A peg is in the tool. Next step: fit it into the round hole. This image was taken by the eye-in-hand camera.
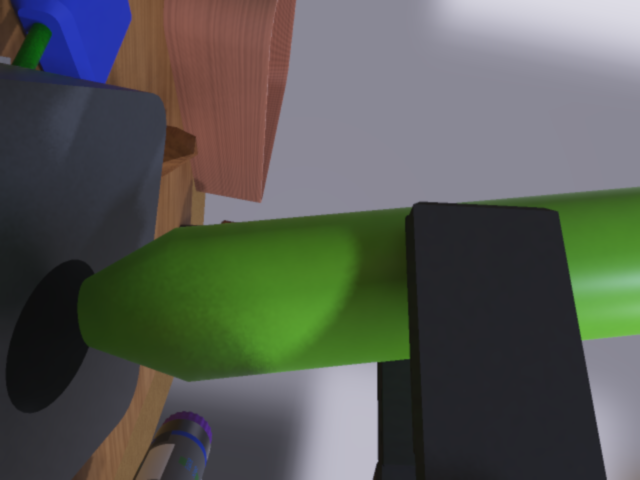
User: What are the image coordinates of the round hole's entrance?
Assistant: (58, 334)
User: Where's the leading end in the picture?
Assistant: (91, 312)
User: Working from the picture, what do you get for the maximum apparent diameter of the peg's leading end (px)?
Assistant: 69
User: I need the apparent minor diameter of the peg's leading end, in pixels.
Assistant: 25
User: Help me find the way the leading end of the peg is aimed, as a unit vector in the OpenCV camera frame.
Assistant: [-0.99, 0.09, -0.06]
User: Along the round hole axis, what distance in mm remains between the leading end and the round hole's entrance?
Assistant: 5.0 mm
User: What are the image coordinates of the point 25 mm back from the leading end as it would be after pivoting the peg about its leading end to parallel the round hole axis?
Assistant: (255, 351)
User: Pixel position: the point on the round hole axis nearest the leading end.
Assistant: (89, 342)
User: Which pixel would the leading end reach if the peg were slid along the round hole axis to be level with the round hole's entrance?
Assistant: (59, 304)
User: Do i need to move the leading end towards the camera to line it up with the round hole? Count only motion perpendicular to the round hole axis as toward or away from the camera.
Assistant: No
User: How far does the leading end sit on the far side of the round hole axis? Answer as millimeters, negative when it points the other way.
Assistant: -2.8
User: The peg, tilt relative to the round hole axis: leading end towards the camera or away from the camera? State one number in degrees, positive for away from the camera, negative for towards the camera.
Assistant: -4
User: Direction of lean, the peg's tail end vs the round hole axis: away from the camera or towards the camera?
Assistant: Away
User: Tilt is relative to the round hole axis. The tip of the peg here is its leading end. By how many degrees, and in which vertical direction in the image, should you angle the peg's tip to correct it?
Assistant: 19° up
